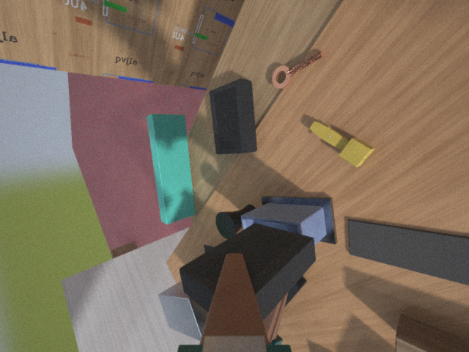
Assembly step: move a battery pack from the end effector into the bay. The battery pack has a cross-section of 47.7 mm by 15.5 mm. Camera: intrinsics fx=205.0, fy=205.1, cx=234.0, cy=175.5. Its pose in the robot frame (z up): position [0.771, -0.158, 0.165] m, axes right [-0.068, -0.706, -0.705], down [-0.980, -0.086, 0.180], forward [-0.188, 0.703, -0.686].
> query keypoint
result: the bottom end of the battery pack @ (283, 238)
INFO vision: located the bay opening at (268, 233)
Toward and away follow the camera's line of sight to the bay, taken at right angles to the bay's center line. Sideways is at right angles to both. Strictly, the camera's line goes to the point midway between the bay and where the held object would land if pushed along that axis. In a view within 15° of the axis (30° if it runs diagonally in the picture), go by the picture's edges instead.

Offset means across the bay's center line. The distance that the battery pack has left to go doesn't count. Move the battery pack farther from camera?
Yes

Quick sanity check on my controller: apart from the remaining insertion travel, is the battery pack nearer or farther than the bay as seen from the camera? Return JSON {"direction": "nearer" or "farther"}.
{"direction": "nearer"}

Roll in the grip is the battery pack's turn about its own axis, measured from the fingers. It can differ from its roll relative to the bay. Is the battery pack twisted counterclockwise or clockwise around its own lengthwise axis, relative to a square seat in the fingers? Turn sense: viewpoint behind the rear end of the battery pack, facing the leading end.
counterclockwise

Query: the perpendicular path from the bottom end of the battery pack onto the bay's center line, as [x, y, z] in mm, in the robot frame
[-3.3, 16.8, 0.0]

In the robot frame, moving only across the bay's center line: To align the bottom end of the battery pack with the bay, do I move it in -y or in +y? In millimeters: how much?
+y, 16.8 mm

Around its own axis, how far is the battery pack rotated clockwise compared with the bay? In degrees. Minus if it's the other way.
4

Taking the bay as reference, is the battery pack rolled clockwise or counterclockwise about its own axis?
clockwise

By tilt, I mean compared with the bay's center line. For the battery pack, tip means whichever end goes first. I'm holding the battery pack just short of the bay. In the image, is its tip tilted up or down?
Up

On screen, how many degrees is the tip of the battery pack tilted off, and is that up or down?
2°, up

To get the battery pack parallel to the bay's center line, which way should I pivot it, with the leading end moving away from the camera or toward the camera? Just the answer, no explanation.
away

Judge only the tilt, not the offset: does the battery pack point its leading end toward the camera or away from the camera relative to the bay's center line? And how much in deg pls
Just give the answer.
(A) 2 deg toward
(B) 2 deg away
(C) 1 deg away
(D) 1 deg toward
A

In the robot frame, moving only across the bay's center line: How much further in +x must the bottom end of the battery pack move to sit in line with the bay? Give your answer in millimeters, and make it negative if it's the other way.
-3.3

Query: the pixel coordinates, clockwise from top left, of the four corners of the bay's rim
(243, 219), (295, 226), (299, 251), (246, 238)

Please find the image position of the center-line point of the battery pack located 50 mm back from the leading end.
(233, 278)

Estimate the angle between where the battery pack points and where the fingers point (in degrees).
45 deg

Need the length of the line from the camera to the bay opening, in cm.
17.1 cm

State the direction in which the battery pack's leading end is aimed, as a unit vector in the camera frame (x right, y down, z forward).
[0.71, -0.23, 0.67]

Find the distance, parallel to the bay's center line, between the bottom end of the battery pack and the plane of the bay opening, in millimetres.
5.6 mm

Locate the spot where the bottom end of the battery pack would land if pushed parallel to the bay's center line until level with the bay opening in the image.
(287, 235)

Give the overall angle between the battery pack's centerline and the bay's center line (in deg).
3 deg
